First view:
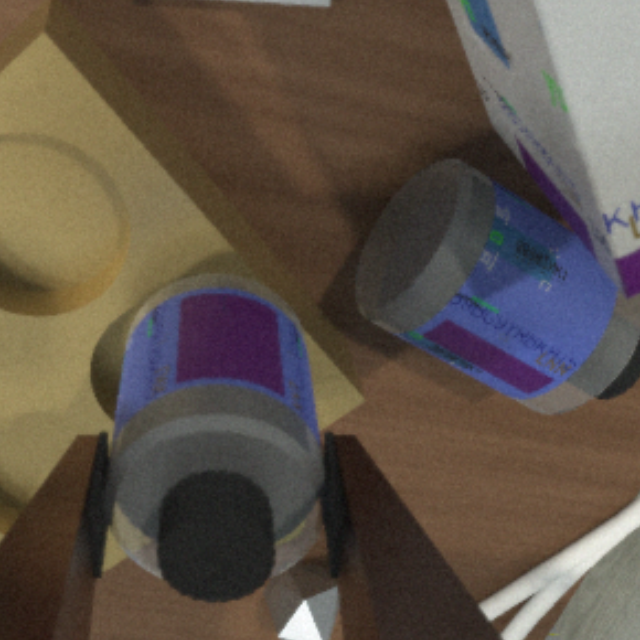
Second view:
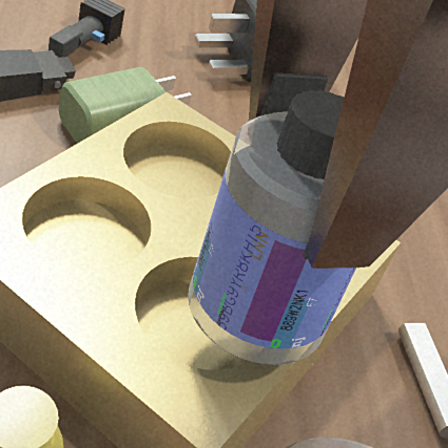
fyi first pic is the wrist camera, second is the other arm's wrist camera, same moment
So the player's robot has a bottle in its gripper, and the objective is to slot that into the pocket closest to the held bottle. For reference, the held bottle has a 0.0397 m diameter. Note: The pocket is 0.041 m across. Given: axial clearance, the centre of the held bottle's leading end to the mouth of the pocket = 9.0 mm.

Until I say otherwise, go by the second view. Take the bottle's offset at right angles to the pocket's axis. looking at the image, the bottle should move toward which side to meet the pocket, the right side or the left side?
the left side

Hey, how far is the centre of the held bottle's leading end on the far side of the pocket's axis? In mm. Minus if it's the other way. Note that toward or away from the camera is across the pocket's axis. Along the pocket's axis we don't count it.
-1.4

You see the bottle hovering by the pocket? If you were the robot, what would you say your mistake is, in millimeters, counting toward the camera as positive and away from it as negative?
+1.4 mm

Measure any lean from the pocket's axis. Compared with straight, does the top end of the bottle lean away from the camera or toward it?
away
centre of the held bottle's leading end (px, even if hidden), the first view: [216, 352]
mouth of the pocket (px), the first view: [177, 374]
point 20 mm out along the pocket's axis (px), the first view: [181, 424]
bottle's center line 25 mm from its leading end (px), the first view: [216, 414]
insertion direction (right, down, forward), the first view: [-0.06, -0.64, 0.77]
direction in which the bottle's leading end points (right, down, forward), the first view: [0.00, -0.61, 0.79]
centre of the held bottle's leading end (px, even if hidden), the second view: [255, 311]
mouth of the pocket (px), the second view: [203, 309]
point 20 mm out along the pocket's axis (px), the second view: [218, 265]
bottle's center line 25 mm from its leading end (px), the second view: [279, 248]
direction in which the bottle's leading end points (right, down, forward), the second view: [-0.21, 0.79, 0.57]
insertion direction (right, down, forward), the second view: [-0.19, 0.75, 0.63]
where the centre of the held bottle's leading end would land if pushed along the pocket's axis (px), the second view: [247, 330]
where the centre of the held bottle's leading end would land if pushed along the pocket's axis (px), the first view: [213, 331]

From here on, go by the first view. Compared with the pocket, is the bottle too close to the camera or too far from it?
Too close

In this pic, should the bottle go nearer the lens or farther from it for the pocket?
Farther
